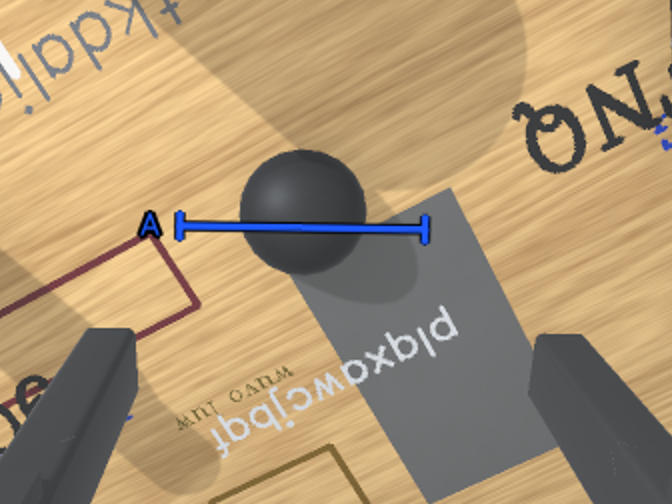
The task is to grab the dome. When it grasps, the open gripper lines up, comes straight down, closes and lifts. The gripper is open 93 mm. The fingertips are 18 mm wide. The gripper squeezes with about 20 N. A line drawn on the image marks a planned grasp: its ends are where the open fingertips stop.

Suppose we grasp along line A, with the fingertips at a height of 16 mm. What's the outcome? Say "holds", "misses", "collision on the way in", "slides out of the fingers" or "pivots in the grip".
slides out of the fingers
